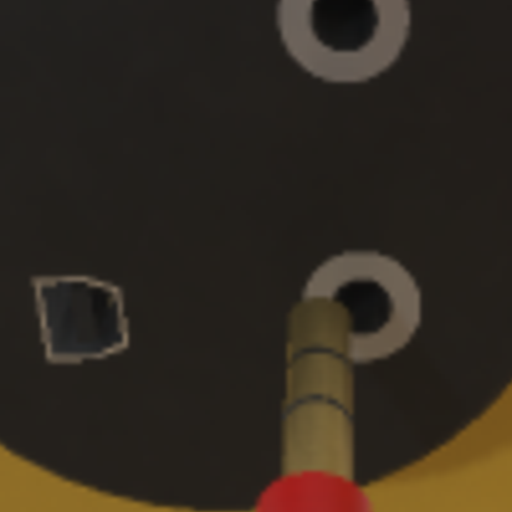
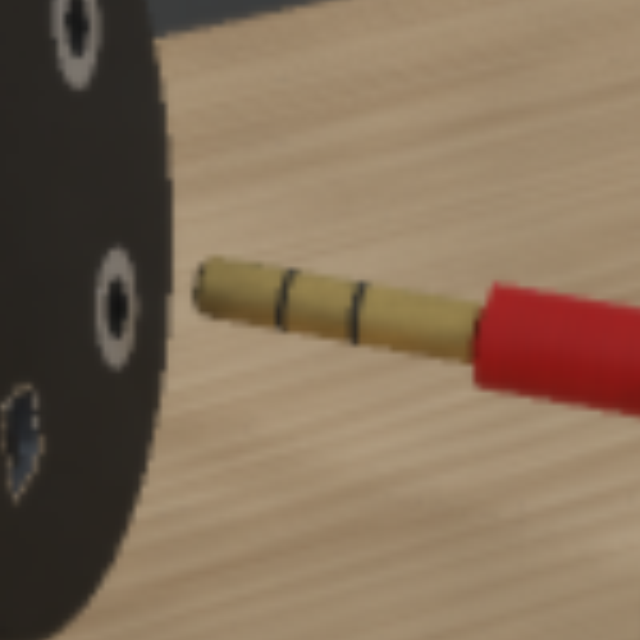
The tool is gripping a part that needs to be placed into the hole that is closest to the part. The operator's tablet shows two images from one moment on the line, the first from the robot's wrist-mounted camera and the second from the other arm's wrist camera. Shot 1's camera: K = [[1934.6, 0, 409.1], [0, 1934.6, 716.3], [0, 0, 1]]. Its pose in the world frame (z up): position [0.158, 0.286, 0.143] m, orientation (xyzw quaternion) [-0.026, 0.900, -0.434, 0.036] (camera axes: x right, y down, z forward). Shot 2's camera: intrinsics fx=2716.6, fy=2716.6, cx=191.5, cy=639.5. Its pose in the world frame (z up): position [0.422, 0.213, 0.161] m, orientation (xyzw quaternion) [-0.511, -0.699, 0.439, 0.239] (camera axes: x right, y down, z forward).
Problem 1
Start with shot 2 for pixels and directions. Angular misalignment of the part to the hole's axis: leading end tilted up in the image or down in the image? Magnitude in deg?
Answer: 9 deg up

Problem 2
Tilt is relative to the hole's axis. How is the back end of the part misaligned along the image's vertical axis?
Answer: Tilted down

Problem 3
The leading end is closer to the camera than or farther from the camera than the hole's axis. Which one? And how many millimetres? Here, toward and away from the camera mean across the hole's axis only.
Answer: 5.4 mm closer

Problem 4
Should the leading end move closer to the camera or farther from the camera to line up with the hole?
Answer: Farther

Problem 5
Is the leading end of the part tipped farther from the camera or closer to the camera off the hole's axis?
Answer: Closer

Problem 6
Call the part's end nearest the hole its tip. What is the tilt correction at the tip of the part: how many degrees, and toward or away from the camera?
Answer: 4° away from the camera

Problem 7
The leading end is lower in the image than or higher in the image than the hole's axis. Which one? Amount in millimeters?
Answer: 2.5 mm higher

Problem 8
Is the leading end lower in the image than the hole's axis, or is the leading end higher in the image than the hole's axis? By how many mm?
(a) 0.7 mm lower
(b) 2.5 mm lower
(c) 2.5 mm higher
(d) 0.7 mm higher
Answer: c
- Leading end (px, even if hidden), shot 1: (320, 316)
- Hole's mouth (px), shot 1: (361, 307)
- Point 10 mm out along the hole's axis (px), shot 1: (360, 350)
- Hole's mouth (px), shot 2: (116, 308)
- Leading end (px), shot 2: (199, 284)
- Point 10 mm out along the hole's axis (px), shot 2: (206, 309)
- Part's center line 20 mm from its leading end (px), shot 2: (388, 318)
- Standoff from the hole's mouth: 10.9 mm
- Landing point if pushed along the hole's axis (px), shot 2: (99, 283)
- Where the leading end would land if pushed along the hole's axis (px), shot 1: (323, 270)

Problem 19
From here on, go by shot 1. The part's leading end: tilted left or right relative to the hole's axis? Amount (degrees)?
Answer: 1 deg left
